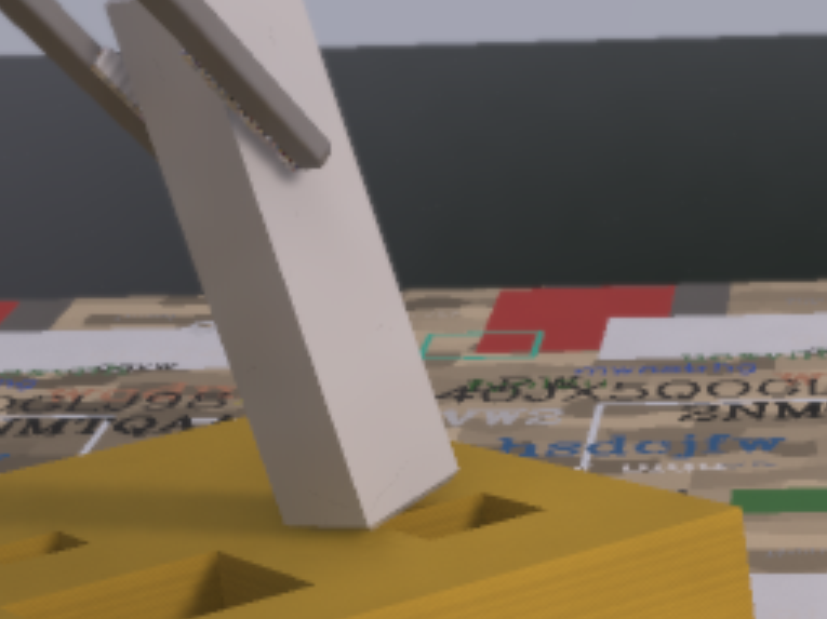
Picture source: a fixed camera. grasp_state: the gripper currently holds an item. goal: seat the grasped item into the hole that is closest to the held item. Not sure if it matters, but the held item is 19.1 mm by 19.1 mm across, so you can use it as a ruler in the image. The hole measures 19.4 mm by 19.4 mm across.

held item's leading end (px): x=374, y=504
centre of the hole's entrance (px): x=457, y=516
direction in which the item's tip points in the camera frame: [0.29, 0.94, 0.19]
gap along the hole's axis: 2 mm
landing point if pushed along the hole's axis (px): x=376, y=519
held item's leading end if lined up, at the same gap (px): x=455, y=501
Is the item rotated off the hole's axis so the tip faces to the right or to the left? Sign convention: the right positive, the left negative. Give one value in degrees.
11
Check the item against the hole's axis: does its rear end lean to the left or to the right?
left
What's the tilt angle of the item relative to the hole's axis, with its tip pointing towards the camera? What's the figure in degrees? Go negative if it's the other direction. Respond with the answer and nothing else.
-5
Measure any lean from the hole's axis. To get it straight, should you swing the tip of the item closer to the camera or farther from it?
closer
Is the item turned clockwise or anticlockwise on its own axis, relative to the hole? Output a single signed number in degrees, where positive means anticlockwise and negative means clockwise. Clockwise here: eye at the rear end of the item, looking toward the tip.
15
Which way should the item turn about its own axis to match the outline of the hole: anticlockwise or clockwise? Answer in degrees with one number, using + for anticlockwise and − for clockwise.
-15
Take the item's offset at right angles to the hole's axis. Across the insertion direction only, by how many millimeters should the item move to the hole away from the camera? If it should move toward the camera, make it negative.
-6 mm
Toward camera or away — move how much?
6 mm toward the camera.
